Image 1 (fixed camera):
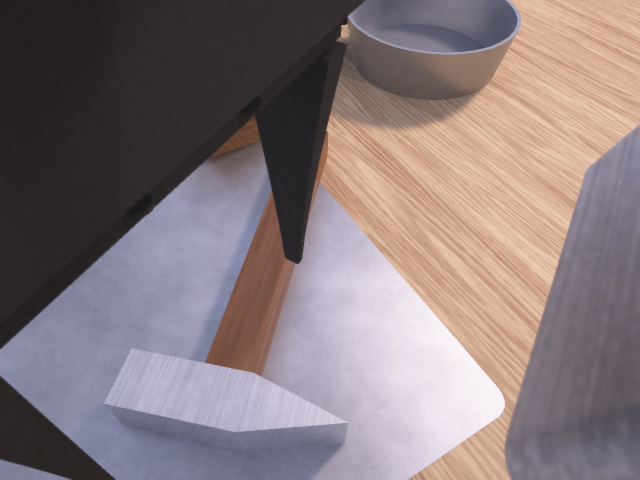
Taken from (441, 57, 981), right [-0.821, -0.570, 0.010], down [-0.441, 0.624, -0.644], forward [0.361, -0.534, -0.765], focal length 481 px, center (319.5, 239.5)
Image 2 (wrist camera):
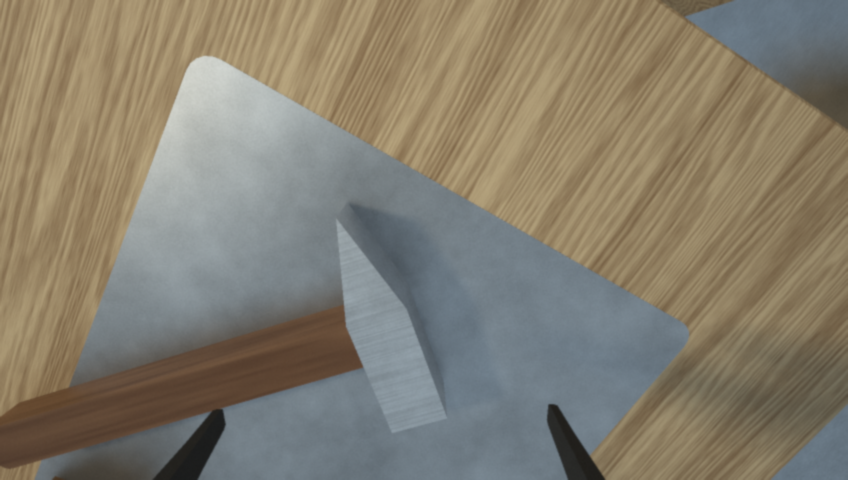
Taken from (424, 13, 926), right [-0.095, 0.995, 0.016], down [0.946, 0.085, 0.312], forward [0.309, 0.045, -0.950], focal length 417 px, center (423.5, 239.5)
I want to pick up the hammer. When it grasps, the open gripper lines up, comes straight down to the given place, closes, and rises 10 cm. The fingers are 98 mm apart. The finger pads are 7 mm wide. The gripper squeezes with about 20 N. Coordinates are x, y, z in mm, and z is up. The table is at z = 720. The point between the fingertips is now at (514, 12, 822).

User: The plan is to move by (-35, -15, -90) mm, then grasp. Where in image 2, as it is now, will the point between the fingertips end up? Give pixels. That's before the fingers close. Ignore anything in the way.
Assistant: (372, 220)

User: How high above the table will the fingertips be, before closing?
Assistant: 12 mm

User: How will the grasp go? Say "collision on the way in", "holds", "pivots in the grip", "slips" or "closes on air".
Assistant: pivots in the grip
